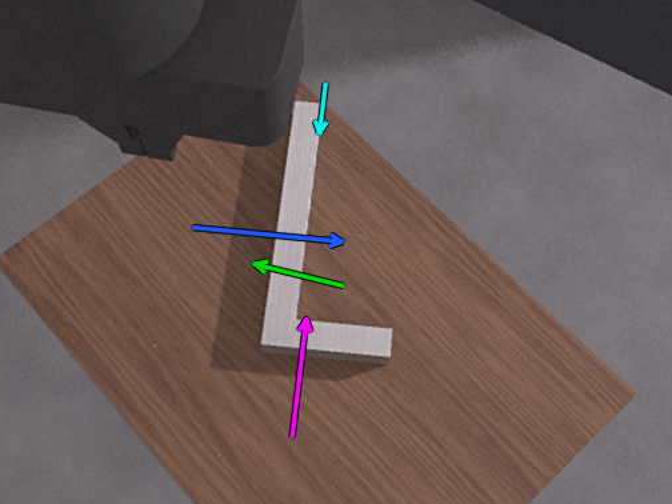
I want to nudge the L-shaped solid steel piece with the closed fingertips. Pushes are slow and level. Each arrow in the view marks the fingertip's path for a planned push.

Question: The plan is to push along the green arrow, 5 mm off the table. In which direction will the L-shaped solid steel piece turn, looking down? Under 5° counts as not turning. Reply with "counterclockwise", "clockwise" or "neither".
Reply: clockwise
